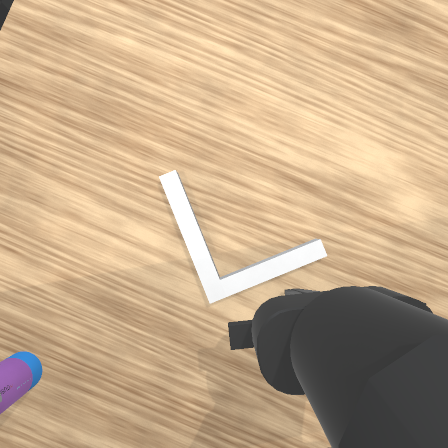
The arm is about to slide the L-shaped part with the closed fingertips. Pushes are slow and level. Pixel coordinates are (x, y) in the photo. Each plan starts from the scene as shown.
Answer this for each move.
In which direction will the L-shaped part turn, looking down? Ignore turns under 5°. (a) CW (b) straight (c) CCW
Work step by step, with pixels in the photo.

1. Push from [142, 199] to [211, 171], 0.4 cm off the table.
Center of mass: [228, 249]
Looking along the push, its line passes 8.0 cm left of the center of mass.
Pushing on the left turns it clockwise.
Answer: a

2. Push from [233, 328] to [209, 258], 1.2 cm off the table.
Center of mass: [228, 249]
Looking along the push, its line passes 2.0 cm left of the center of mass.
Pushing on the left turns it clockwise.
Answer: a

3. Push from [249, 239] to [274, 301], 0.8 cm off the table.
Center of mass: [228, 249]
Looking along the push, its line passes 2.4 cm left of the center of mass.
Pushing on the left turns it clockwise.
Answer: a

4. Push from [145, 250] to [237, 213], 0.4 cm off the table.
Center of mass: [228, 249]
Looking along the push, its line passes 3.0 cm left of the center of mass.
Pushing on the left turns it clockwise.
Answer: a

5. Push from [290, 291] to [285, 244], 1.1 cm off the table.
Center of mass: [228, 249]
Looking along the push, its line passes 5.7 cm right of the center of mass.
Pushing on the right turns it counterclockwise.
Answer: c
